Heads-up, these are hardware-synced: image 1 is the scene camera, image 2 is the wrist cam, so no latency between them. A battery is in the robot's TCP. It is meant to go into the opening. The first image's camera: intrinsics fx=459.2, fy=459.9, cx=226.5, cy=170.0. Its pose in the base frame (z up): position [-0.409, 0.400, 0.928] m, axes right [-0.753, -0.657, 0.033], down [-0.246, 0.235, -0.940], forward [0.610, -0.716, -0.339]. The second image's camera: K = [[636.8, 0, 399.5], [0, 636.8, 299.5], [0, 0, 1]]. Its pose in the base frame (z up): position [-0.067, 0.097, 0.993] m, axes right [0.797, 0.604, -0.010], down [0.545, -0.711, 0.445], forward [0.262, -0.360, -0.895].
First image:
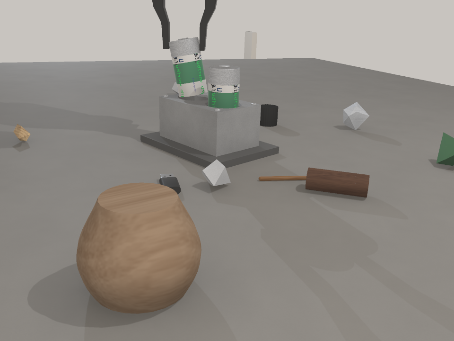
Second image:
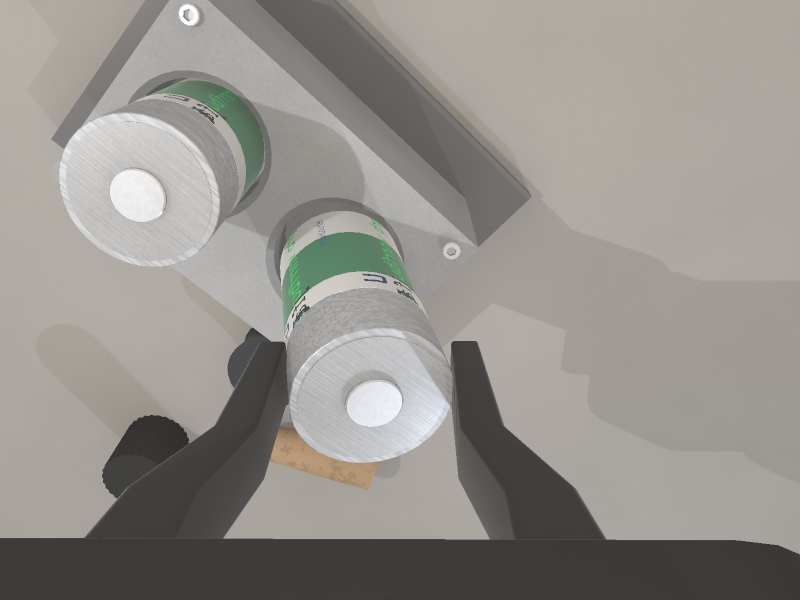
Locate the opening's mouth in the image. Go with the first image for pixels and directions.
(195, 97)
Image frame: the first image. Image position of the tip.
(193, 94)
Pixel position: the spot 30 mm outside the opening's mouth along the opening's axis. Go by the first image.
(195, 70)
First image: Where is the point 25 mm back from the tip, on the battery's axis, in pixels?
(189, 72)
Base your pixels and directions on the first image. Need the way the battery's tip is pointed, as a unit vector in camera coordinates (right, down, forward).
[0.16, 0.95, 0.28]
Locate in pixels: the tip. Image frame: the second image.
(340, 266)
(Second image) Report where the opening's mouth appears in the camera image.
(335, 264)
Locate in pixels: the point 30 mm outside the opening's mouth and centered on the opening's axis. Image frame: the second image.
(322, 313)
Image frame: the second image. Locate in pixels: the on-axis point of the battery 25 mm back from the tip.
(351, 310)
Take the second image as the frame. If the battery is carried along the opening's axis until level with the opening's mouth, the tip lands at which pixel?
(341, 261)
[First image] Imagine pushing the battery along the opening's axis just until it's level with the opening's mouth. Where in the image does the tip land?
(193, 97)
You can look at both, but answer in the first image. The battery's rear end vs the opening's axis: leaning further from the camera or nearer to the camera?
Further
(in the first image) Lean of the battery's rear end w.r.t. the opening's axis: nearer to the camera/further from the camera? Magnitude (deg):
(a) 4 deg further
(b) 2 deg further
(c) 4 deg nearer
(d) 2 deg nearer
a
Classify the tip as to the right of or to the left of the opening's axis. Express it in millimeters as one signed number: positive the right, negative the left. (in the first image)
-1.9
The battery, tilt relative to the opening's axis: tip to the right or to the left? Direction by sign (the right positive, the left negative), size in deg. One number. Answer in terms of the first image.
11
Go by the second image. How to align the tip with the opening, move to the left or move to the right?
Left
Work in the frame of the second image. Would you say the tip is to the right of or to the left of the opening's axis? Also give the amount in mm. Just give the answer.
1.5 mm right
